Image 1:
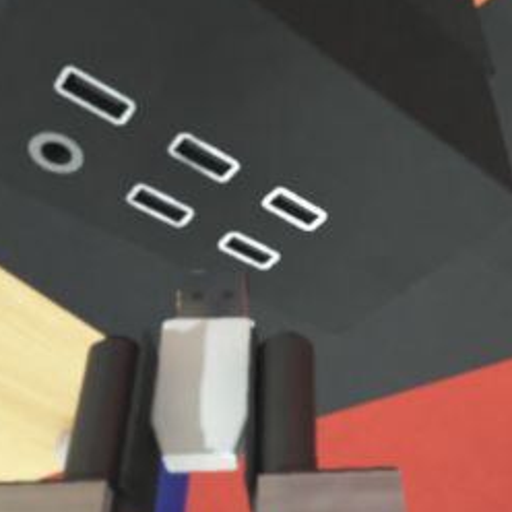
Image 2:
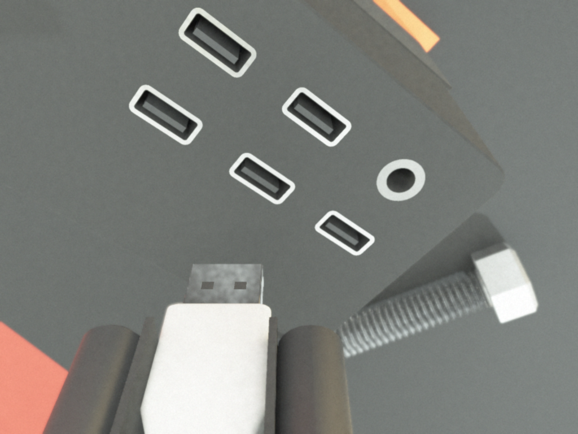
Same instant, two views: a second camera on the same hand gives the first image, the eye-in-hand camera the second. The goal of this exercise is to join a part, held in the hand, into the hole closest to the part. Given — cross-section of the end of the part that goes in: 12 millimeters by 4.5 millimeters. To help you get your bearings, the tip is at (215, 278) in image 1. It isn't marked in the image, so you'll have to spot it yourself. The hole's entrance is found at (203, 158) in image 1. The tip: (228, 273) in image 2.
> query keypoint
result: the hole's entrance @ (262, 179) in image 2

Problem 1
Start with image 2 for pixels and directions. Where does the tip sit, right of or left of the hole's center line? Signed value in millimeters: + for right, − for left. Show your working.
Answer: Tip at (228, 273), hole at (262, 179)
Gap along the axis ≈ 32.8 mm
Pushed straight in, it lands at (237, 175)
Its miss has a component of 25.0 px left
Scale that way ≈ 4.52 px/mm
Offset = 25.0 / 4.52 = 5.5 mm
So: -5.5
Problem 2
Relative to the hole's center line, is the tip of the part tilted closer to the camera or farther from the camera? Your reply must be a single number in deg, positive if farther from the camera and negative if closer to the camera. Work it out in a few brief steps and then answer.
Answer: If it were straight, the part would be seen about 41° from end-on
It's seen about 40° from end-on
Its tail end leans 41 - 40 = 1° closer to the camera, so its tip points farther from the camera
So: 1
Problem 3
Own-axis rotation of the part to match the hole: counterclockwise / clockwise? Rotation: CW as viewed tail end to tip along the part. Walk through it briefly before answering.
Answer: Across its tip, its midline runs from (193, 273) to (263, 273)
Matched to the hole, that would run from (198, 256) to (256, 290)
So it's rolled about 39° counterclockwise
So: clockwise
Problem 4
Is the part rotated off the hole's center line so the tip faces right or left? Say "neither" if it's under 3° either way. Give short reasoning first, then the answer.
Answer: Tip at (228, 273)
30 mm back along its center line: (205, 426)
If it were straight, that would be at (212, 430)
The difference has a component of 7.1 px left
At about 8.0 px/mm, that's 7.1 / 8.0 = 0.9 mm
Its tail end leans asin(0.9 / 30) = 2° that way, so its tip points right
So: neither
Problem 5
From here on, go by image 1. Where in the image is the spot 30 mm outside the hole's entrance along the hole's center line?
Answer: (187, 263)
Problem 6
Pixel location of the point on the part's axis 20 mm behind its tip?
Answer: (208, 371)
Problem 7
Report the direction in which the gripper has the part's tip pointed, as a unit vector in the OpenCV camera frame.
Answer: [-0.06, -0.78, 0.62]
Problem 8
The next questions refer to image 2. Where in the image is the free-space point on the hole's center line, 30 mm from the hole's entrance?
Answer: (260, 266)
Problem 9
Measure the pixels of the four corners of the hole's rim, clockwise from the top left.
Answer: (246, 155), (291, 186), (277, 201), (232, 172)
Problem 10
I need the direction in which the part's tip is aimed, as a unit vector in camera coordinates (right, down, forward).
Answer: [0.00, -0.55, 0.83]
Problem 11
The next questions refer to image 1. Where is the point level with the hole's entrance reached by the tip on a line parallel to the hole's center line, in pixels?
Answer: (229, 161)
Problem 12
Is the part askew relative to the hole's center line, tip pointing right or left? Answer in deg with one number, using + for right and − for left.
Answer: -2
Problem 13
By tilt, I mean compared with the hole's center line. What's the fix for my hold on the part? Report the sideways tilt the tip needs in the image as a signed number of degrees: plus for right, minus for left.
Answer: 2°
